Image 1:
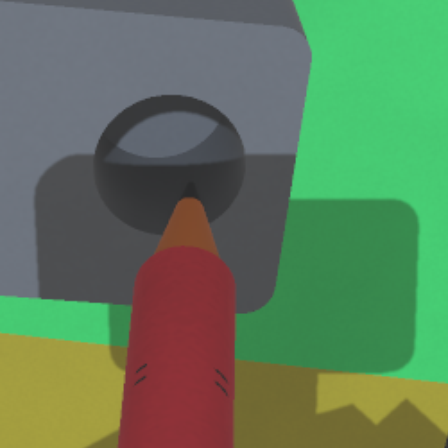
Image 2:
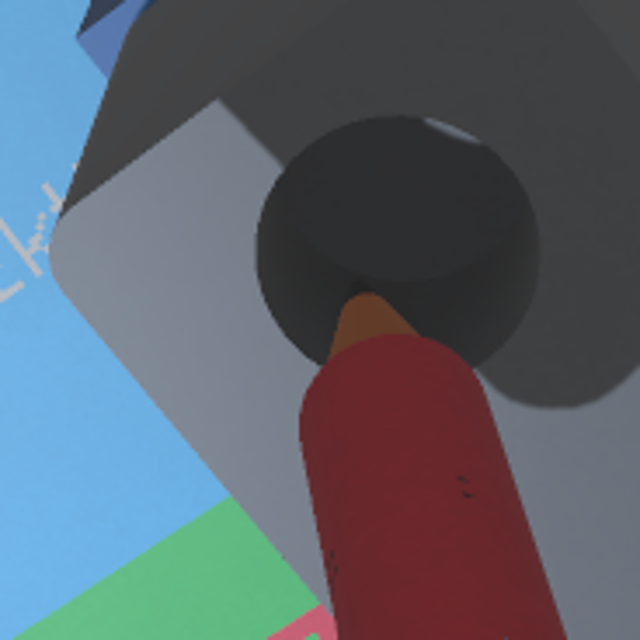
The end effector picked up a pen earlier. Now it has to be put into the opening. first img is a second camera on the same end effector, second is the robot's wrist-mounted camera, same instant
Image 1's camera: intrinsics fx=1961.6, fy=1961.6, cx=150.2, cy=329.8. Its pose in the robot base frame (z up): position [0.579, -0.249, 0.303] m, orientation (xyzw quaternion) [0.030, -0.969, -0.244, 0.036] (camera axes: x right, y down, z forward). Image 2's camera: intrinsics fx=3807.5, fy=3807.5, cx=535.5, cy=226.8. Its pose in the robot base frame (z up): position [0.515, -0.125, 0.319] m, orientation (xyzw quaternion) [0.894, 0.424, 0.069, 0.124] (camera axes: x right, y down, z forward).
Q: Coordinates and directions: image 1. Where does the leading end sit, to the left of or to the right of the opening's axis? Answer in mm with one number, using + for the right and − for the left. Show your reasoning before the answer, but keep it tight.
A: Leading end at (191, 185), opening at (169, 166)
Gap along the axis ≈ 7.7 mm
Pushed straight in, it lands at (185, 155)
Its miss has a component of 17.6 px to the right
Scale that way ≈ 9.46 px/mm
Offset = 17.6 / 9.46 = 1.9 mm
So: 1.9
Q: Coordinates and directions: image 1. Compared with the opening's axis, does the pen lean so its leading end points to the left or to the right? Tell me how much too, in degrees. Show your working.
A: Leading end at (191, 185)
30 mm back along its center line: (181, 341)
If it were straight, that would be at (215, 324)
The difference has a component of 36.4 px to the left
At about 11.25 px/mm, that's 36.4 / 11.25 = 3.2 mm
Its rear end leans asin(3.2 / 30) = 6° that way, so its leading end points to the right
So: 6° right
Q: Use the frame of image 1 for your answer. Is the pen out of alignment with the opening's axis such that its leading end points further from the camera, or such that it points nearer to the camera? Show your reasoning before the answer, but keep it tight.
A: Leading end at (191, 185)
30 mm back along its center line: (181, 341)
If it were straight, that would be at (215, 324)
The difference has a component of 12.5 px further from the camera
At about 9.85 px/mm, that's 12.5 / 9.85 = 1.3 mm
Its rear end leans asin(1.3 / 30) = 2° that way, so its leading end points nearer to the camera
So: nearer
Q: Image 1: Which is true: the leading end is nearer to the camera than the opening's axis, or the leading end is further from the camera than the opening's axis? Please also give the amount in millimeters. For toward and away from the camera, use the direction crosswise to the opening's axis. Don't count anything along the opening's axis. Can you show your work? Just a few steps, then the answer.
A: Image 1: leading end at (191, 185), opening at (169, 166)
Image 2: leading end at (358, 287), opening at (398, 253)
Let g be the gap along the axis, d the offset away from image 1's camera, and s the offset to the right in image 1
s ≈ 1.9 mm
In image 1 it looks 2.3 mm out along the axis: 0.41 g + 0.91 d - 0.01 s = 2.3
In image 2 it looks 1.9 mm out along the axis: 0.29 g - 0.8 d - 0.53 s = 1.9
Solving: g = 7.6 mm, d = -0.9 mm
So: 0.9 mm nearer
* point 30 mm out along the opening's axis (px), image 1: (190, 296)
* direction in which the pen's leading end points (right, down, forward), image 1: [0.04, -0.53, 0.85]
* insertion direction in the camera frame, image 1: [-0.06, -0.48, 0.88]
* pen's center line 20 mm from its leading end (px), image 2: (392, 417)
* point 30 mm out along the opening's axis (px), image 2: (387, 429)
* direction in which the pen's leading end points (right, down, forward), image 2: [-0.13, -0.31, 0.94]
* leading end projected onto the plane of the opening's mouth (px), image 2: (362, 246)
